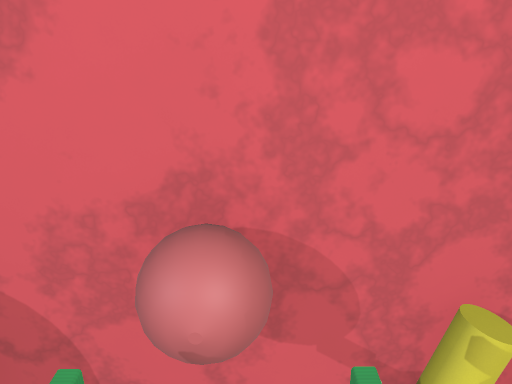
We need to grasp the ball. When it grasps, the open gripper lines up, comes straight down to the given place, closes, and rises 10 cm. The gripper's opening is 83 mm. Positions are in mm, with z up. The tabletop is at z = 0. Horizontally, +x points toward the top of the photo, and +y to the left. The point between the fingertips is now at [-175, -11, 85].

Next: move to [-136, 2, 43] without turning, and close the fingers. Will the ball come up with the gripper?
No
